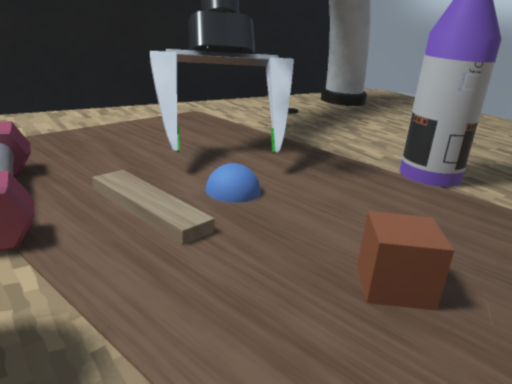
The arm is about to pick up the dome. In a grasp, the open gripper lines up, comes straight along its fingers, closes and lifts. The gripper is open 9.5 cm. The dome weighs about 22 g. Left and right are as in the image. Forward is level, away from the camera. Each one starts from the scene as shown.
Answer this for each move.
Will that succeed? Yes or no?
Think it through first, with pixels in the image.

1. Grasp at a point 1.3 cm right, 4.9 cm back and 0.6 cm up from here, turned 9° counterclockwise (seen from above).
Open fingertips: [186, 166] and [286, 161]
Their height above the table: 3.0 cm
Way in: clear.
Between the pads: nothing. They close 0.5 cm to the side of it.
Answer: No

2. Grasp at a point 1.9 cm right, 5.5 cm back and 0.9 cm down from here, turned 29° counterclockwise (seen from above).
Open fingertips: [199, 192] and [283, 173]
Their height above the table: 1.6 cm
Way in: clear.
The fingers overlap it by 1.5 cm from their tips.
They meet a corner or a slope.
That's too steep for friction to hold.
Answer: No
